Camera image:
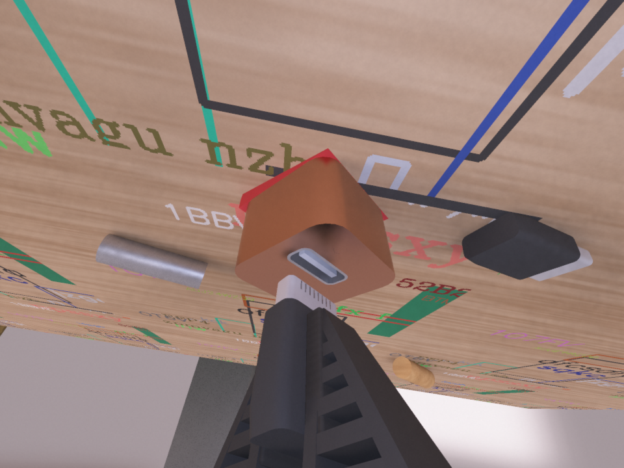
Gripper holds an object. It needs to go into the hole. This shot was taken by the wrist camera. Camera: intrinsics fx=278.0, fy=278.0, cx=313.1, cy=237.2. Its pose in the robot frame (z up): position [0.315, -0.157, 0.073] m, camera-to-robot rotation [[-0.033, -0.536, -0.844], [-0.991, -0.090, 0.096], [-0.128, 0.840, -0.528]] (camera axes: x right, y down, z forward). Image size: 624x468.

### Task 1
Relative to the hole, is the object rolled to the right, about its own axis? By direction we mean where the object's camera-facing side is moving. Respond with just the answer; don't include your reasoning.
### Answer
no

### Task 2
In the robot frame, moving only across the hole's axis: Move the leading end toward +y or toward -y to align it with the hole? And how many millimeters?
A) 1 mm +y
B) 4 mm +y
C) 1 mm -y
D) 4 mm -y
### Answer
D

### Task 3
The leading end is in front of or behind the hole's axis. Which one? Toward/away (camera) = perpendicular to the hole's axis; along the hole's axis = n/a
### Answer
behind

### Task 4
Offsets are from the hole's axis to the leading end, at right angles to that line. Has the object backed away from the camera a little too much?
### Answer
Yes

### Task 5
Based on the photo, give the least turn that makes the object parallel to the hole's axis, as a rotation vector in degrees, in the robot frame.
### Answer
[0, -15, -2]

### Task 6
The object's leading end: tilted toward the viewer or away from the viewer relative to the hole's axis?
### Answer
away

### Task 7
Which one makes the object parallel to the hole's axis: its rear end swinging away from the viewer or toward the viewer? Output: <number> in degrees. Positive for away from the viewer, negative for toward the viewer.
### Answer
15

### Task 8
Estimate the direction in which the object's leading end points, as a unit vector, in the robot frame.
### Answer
[-0.36, 0.14, -0.92]

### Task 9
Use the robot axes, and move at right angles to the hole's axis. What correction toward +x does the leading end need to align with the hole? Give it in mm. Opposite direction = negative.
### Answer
5
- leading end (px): (308, 295)
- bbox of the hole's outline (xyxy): [287, 248, 347, 284]
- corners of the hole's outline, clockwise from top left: (287, 257), (306, 248), (347, 277), (329, 284)
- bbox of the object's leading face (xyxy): [275, 272, 338, 315]
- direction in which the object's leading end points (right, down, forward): [0.00, -0.60, 0.80]
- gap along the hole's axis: 7 mm
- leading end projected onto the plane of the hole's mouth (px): (308, 276)
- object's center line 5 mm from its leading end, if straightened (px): (307, 309)
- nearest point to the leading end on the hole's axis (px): (319, 287)
